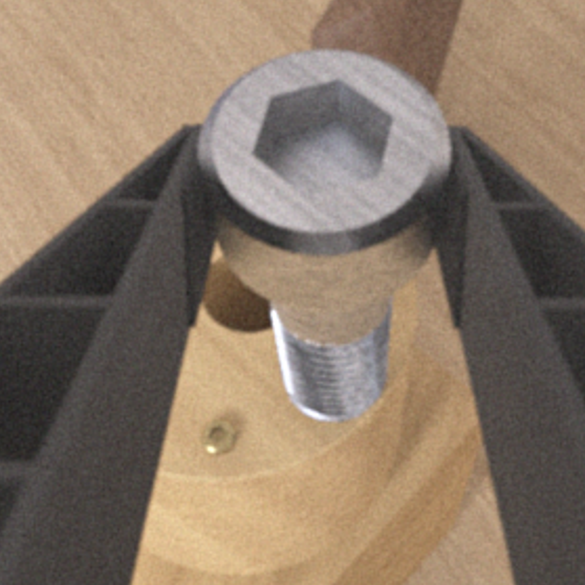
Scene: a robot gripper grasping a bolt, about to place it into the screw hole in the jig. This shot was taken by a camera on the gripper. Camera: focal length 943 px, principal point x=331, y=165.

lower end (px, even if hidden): x=334, y=372
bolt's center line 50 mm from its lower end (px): x=328, y=242
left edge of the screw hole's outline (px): x=200, y=291
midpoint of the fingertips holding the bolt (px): x=325, y=185
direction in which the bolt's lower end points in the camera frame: [0.02, 0.56, 0.83]
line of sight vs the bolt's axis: 22 degrees
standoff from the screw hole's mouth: 3.3 mm
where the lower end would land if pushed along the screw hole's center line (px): x=334, y=380
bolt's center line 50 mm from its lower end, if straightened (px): x=338, y=214
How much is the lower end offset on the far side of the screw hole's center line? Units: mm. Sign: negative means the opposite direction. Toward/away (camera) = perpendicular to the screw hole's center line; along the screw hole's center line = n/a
-21.7
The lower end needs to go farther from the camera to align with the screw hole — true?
yes
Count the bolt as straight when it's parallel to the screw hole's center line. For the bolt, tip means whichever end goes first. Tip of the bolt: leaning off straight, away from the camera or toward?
Away
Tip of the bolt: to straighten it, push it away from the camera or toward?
Toward
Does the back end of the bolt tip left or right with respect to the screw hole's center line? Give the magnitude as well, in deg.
left, 2 degrees
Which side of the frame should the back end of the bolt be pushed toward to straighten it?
Right
